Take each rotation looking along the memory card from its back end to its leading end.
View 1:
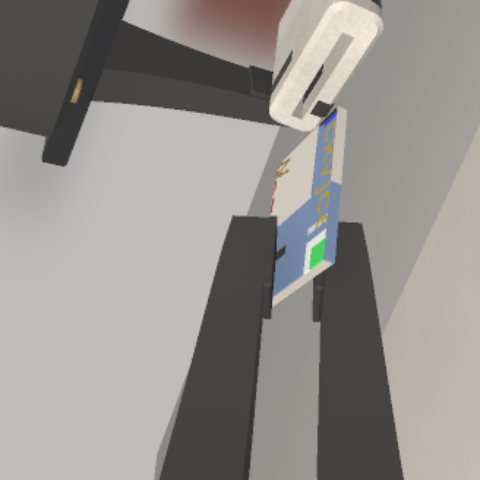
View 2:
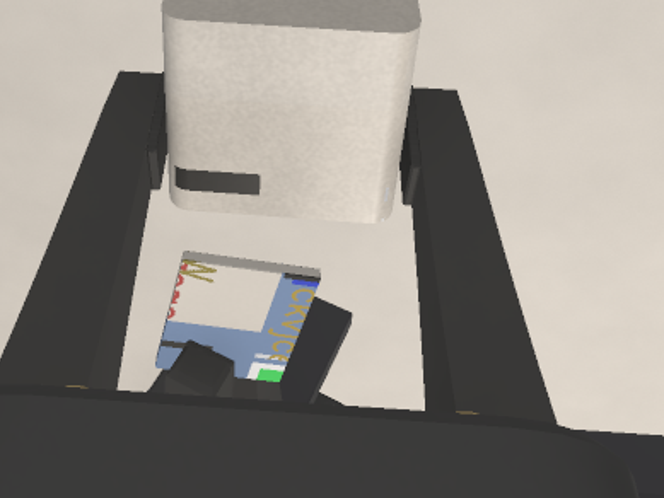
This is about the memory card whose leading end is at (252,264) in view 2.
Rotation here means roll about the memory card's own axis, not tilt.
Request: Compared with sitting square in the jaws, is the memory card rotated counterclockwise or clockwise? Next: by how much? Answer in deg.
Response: clockwise, 27°
